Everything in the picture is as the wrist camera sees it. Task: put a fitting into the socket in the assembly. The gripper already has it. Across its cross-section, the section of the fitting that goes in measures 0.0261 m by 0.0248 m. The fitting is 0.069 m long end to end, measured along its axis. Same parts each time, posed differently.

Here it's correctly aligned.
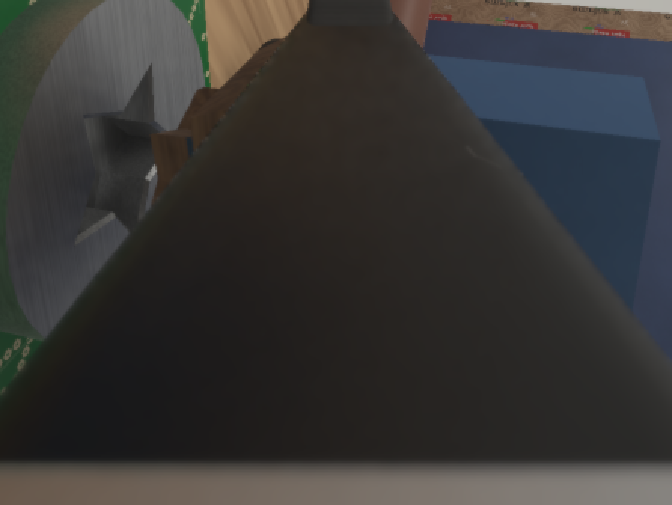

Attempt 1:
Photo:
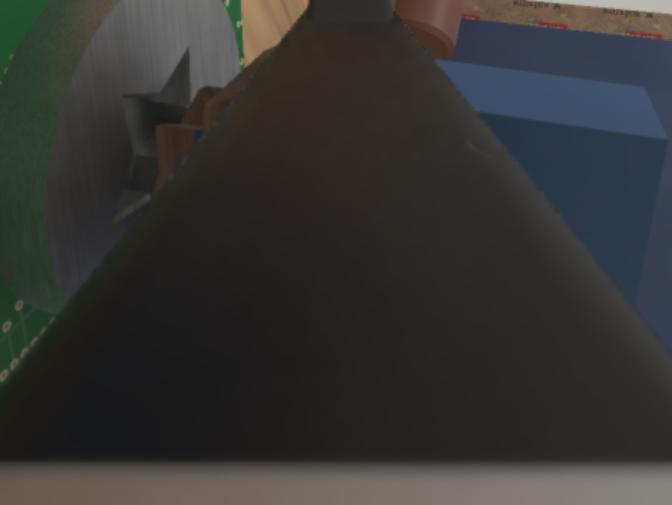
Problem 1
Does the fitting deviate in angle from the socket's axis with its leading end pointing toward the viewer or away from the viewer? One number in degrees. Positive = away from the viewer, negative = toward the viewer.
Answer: -5
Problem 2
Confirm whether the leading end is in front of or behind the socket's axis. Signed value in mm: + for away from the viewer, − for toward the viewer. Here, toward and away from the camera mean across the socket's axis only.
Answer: -1
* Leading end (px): [179, 165]
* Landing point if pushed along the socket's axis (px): [156, 161]
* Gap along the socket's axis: 4 mm

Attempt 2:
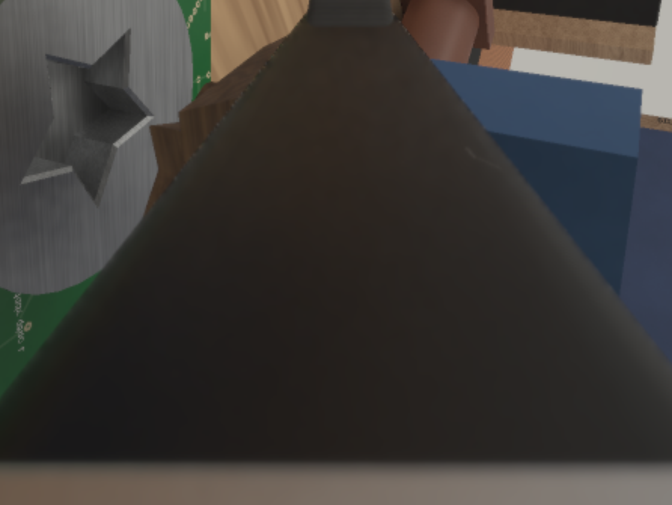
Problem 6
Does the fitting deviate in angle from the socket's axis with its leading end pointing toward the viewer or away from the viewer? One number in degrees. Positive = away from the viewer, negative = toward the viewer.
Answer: 0
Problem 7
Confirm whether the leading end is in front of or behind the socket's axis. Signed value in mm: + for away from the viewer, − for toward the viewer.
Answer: 7
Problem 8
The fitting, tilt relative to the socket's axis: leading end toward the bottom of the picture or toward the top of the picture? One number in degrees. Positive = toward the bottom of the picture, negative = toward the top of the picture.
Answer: 0
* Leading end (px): [184, 159]
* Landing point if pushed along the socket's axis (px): [113, 143]
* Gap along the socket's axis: 15 mm

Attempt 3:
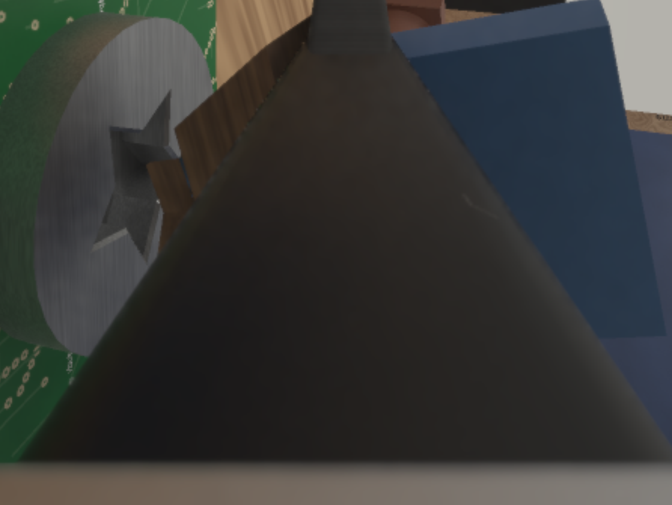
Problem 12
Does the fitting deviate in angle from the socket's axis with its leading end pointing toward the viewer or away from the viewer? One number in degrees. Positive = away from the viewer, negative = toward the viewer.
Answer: 8
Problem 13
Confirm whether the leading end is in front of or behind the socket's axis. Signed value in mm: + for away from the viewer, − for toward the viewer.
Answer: -4
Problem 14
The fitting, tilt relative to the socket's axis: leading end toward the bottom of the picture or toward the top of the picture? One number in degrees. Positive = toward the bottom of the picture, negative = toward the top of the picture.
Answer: 13
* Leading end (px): [187, 205]
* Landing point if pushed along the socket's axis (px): [127, 195]
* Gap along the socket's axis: 11 mm

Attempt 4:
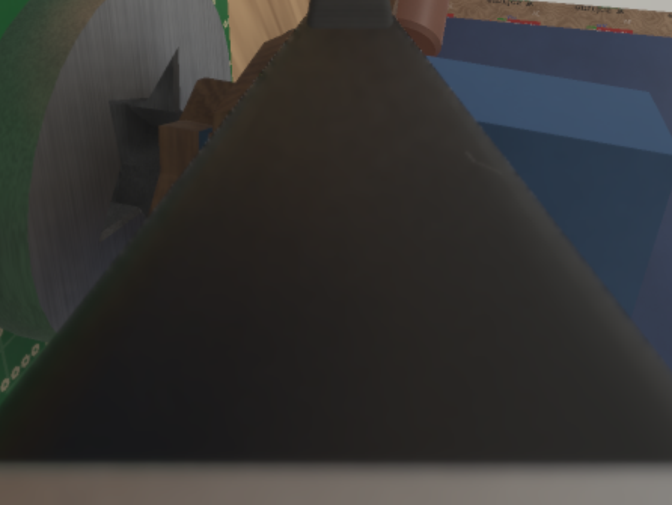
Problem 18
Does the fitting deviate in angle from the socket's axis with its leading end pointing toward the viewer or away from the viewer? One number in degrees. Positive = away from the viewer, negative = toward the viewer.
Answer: -8
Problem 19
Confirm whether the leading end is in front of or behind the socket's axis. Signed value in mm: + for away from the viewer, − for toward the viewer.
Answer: 3
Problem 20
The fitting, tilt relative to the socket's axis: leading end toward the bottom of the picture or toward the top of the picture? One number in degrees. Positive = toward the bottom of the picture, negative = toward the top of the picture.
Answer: -2
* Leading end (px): [177, 160]
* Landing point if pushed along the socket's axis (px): [163, 157]
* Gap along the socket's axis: 3 mm

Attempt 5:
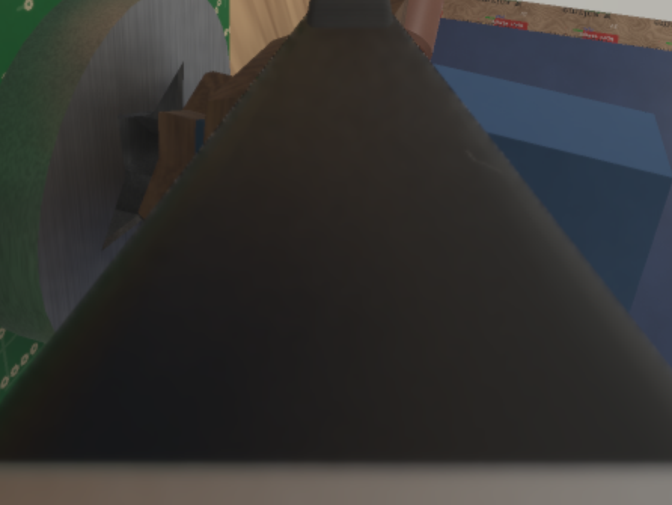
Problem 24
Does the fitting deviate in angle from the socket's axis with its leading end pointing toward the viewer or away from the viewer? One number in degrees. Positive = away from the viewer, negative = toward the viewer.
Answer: -2
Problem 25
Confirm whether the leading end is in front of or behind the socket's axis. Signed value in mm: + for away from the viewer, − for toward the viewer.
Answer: 1
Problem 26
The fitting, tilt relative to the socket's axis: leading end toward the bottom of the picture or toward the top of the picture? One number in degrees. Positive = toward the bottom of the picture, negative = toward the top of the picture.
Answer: -3
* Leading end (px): [179, 149]
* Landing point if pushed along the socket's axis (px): [164, 146]
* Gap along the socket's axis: 3 mm

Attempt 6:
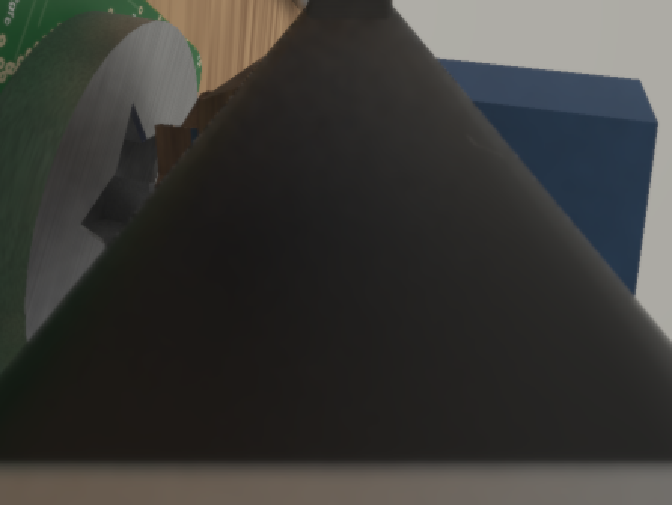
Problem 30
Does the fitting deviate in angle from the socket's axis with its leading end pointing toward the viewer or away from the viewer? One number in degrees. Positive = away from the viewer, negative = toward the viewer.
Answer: 8
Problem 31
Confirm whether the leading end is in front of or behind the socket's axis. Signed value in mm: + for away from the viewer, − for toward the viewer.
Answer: 2
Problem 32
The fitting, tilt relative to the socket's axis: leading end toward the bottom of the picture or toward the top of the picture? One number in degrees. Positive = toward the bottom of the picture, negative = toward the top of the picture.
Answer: 1
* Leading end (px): [180, 169]
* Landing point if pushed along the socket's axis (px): [144, 162]
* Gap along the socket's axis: 6 mm
